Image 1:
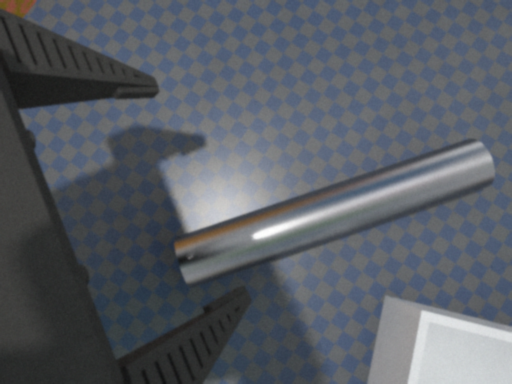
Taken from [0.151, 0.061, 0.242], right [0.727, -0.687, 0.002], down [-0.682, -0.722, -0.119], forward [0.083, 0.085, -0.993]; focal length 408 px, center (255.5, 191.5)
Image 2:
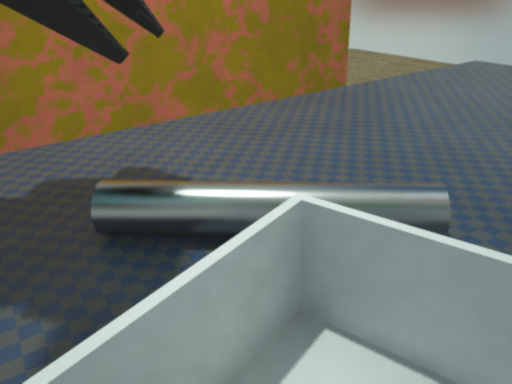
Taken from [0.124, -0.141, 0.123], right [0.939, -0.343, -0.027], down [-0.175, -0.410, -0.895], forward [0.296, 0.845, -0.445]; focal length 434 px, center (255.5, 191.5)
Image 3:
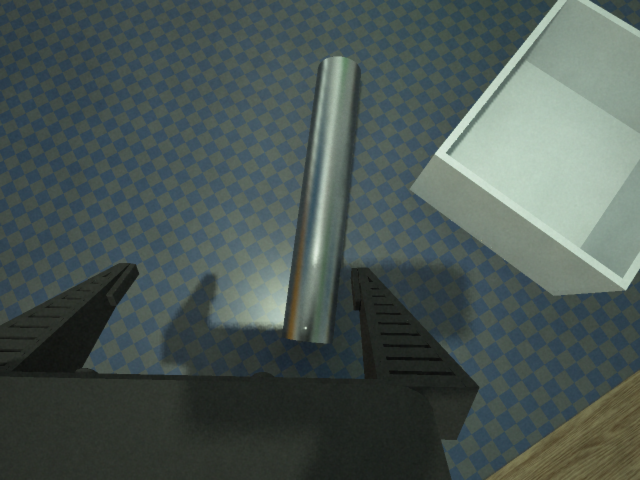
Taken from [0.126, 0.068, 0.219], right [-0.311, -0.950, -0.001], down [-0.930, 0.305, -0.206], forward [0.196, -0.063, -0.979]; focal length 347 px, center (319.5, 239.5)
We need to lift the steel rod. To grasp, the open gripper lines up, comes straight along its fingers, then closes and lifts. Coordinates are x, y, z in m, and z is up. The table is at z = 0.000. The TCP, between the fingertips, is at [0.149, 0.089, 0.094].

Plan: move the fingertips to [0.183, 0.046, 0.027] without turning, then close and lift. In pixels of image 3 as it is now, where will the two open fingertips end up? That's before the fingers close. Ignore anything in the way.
[258, 205] and [391, 207]

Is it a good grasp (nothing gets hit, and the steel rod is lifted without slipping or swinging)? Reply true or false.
false

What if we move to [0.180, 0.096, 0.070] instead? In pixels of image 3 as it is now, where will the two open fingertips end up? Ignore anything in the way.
[135, 216] and [308, 219]

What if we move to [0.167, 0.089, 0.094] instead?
[128, 222] and [335, 226]

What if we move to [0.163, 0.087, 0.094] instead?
[136, 230] and [343, 234]

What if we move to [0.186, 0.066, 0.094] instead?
[177, 159] and [376, 162]
